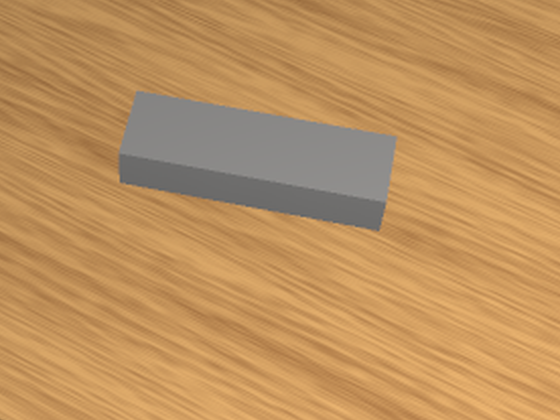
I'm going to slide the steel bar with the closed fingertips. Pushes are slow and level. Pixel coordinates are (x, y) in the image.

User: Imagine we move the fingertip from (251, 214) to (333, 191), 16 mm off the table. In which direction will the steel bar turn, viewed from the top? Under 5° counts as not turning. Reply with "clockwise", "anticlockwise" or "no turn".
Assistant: anticlockwise
